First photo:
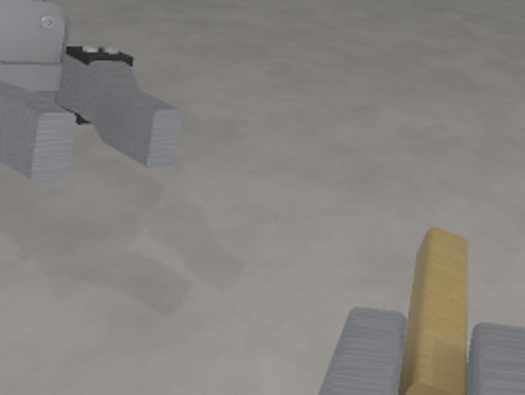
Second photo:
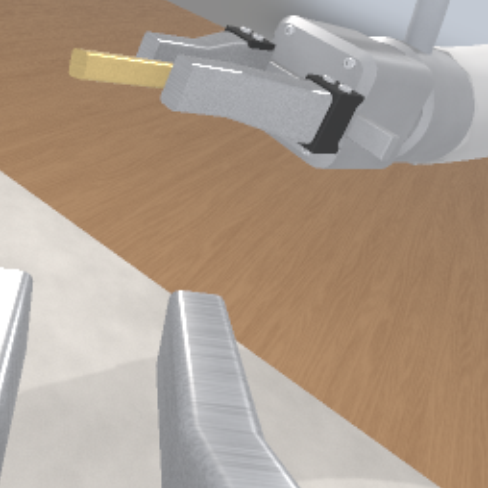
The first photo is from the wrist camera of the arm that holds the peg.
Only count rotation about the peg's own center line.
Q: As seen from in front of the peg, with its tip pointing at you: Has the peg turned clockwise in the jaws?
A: No
